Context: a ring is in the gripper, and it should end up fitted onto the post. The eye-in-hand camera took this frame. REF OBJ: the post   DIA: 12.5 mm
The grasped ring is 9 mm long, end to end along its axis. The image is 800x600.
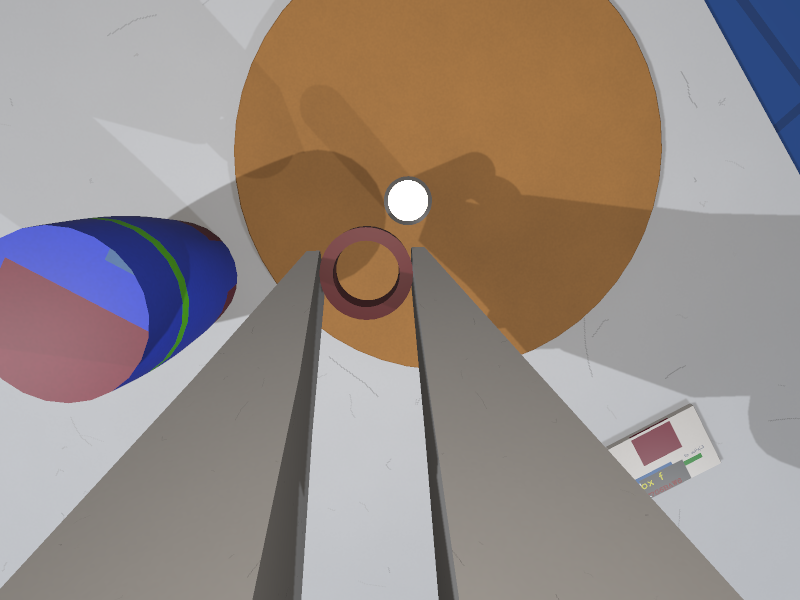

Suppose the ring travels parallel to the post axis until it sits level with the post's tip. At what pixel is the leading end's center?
[368, 266]
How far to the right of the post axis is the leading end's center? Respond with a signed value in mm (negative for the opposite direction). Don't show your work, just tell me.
-10.3
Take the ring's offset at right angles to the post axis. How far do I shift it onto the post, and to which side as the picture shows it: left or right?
10.3 mm to the right
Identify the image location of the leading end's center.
[367, 269]
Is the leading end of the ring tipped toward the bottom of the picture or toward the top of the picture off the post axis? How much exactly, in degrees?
0 degrees
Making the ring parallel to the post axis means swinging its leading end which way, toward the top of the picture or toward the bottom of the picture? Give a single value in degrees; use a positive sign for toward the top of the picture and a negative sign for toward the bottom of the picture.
0
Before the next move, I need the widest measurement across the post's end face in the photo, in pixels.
41 px
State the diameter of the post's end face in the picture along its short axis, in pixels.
40 px
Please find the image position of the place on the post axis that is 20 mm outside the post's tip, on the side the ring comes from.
[410, 199]
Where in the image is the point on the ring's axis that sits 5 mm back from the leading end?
[366, 272]
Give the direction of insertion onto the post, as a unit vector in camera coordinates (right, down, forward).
[-0.01, -0.18, 0.98]
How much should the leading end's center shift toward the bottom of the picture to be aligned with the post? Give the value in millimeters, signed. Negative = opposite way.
-17.0
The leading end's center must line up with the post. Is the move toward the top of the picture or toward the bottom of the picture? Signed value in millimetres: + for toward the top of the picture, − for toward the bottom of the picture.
17.0
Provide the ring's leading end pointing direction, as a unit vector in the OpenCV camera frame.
[-0.03, -0.17, 0.98]
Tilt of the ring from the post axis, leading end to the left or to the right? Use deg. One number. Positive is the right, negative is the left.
-1
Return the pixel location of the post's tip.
[408, 200]
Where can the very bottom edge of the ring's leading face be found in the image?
[368, 312]
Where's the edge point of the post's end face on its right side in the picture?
[428, 200]
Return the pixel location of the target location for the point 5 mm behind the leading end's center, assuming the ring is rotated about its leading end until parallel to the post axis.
[366, 272]
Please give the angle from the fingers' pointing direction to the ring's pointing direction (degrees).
30 degrees
